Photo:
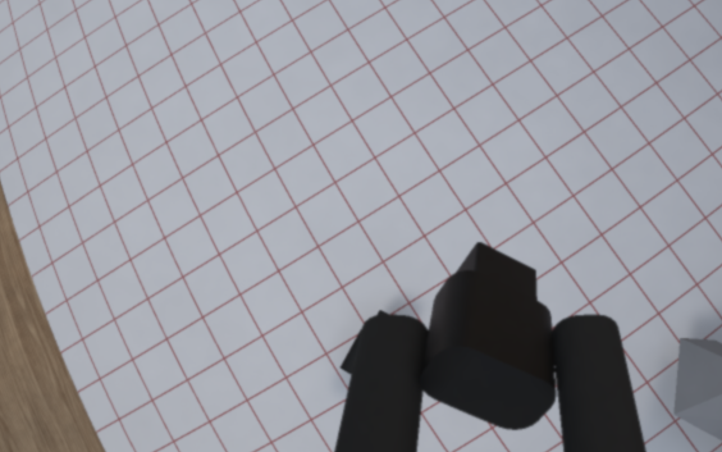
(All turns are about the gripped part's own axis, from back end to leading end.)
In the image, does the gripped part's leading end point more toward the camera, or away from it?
away

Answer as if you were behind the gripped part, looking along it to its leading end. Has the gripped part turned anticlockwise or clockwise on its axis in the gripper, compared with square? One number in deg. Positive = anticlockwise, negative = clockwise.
-31
